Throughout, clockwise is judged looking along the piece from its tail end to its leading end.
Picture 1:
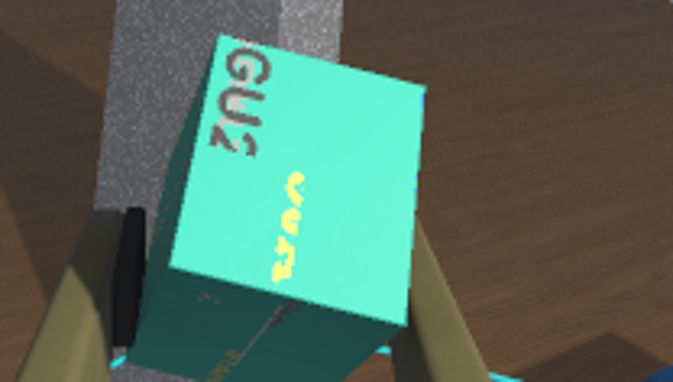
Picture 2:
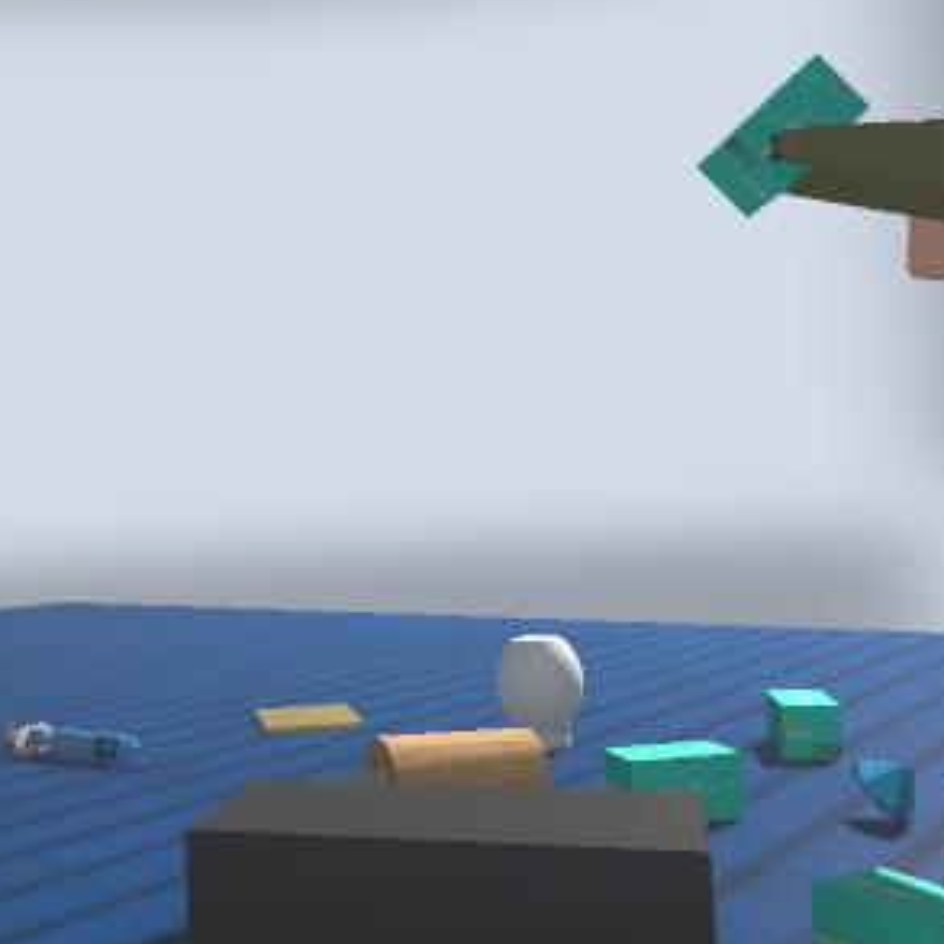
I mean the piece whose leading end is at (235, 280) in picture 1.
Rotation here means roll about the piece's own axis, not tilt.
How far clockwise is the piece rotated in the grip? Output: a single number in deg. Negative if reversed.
12

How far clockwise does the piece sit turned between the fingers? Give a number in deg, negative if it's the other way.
12
